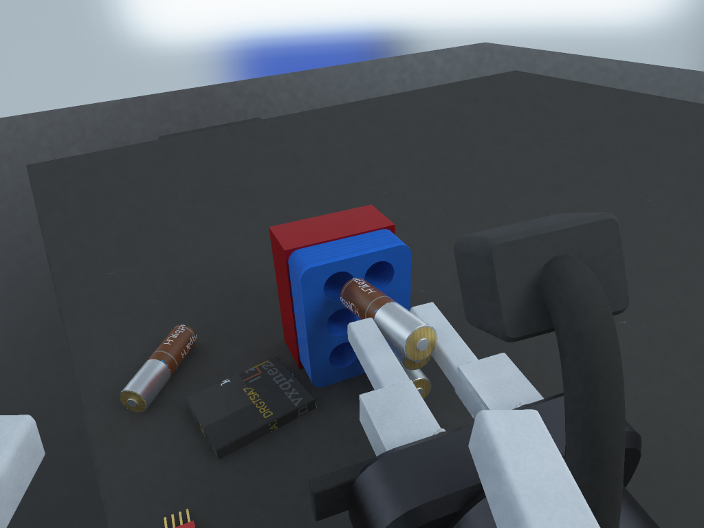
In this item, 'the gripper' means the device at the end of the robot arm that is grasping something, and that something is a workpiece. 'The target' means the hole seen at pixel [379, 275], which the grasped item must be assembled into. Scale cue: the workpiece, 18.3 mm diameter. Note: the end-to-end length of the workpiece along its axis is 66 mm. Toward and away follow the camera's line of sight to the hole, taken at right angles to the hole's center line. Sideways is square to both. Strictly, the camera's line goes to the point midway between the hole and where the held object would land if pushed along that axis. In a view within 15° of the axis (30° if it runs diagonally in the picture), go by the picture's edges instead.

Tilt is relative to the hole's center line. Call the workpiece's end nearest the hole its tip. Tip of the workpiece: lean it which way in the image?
Right
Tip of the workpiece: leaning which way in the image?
Left
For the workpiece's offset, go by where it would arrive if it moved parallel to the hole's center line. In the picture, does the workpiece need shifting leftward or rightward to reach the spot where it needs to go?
It needs shifting rightward.
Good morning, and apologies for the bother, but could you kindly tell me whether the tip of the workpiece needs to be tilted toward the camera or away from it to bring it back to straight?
Toward
